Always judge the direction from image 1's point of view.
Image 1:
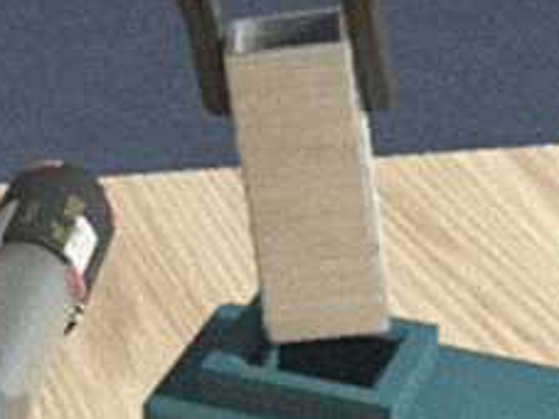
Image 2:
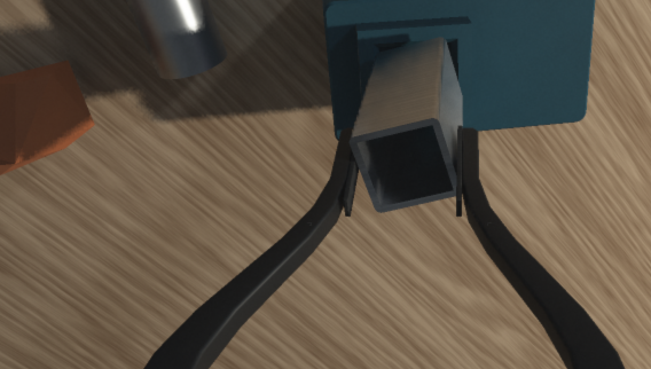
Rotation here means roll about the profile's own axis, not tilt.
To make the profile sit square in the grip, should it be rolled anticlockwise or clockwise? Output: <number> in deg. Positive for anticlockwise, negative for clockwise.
-15
